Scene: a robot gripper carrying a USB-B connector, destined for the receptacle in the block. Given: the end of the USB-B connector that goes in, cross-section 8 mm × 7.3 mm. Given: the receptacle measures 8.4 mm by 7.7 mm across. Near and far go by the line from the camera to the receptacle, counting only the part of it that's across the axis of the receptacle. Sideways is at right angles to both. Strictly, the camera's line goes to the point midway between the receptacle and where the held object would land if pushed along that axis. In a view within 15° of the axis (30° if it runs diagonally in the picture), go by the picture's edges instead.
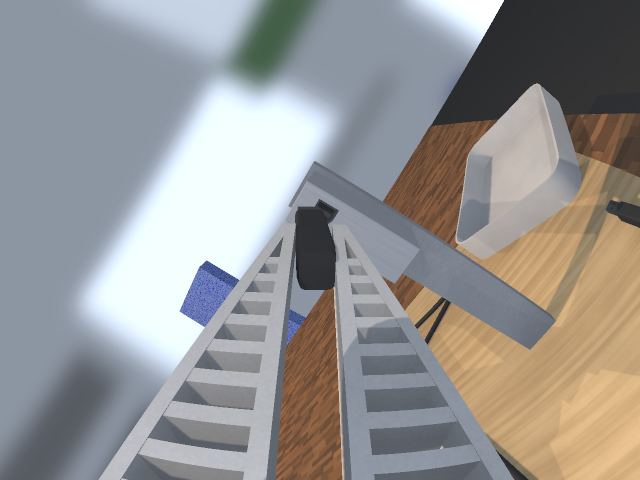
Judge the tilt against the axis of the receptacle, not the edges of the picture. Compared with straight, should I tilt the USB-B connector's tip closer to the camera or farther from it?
Closer to the camera.
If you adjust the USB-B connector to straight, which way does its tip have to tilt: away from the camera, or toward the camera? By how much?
Toward the camera, 5 degrees
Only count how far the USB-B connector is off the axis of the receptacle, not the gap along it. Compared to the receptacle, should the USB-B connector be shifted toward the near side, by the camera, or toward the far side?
Toward the far side, 3.3 mm.
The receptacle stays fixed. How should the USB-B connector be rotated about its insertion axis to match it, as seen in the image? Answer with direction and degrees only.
clockwise 28 degrees
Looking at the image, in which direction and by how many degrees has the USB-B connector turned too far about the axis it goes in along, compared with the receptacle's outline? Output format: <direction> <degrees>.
counterclockwise 28
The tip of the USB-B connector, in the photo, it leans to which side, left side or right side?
left
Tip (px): [307, 215]
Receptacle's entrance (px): [323, 213]
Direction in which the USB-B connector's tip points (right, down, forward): [-0.07, -0.31, 0.95]
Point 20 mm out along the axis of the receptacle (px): [318, 227]
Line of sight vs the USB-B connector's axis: 16 degrees
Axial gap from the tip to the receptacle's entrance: 2.12 cm
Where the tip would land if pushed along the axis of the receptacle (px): [314, 201]
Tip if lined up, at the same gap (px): [318, 228]
